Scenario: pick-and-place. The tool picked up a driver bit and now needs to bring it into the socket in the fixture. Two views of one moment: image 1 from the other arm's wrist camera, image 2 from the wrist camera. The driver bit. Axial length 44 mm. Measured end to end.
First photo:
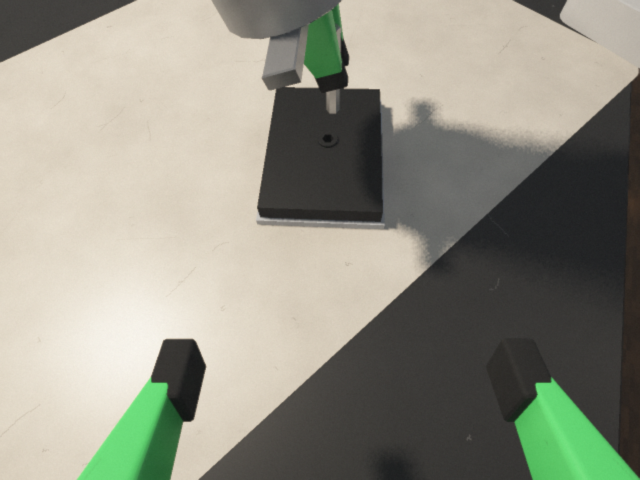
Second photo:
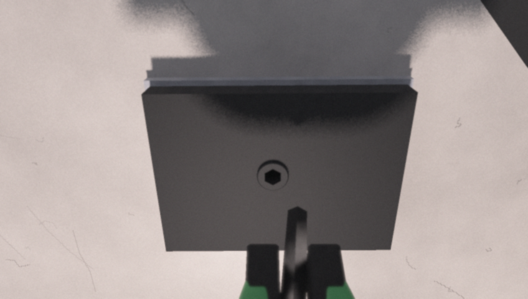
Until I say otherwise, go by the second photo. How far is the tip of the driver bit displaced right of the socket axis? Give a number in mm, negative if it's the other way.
7
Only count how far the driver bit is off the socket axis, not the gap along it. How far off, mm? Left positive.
-7 mm
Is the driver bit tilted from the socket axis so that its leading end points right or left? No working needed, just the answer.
Right
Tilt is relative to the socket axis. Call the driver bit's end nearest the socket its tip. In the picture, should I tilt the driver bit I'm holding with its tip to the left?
Yes
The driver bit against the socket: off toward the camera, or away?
toward the camera
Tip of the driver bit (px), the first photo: (332, 110)
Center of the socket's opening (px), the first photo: (327, 138)
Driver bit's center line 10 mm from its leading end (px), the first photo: (332, 94)
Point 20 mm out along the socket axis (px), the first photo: (327, 113)
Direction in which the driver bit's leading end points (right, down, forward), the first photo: [0.03, 0.56, 0.83]
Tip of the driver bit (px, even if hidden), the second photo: (297, 214)
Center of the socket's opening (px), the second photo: (272, 177)
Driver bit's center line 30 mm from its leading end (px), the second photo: (293, 289)
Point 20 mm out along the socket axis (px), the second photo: (273, 206)
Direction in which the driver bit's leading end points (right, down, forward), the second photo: [0.11, -0.43, 0.90]
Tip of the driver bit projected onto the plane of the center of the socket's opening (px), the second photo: (291, 169)
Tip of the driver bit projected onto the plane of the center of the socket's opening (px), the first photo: (332, 147)
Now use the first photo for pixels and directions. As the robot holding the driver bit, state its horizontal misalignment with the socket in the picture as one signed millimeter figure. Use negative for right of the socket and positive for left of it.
-3 mm
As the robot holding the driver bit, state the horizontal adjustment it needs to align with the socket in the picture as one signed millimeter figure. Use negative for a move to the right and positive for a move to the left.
+3 mm
